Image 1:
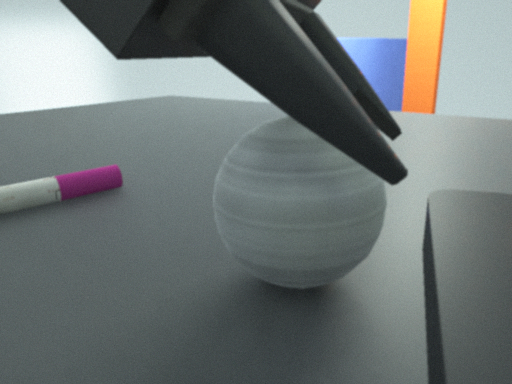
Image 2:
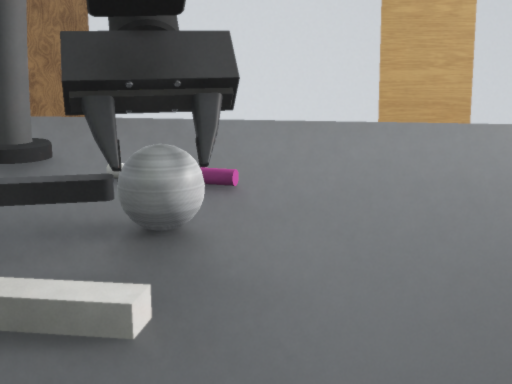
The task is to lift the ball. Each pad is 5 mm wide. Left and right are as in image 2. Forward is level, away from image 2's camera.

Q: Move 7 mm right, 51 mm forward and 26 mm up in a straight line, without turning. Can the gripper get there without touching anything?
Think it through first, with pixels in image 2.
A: Path of the gripper's tip: [161, 167] to [178, 120]
Height above the table: 52 mm to 78 mm
Nothing is in the way.
Answer: Yes
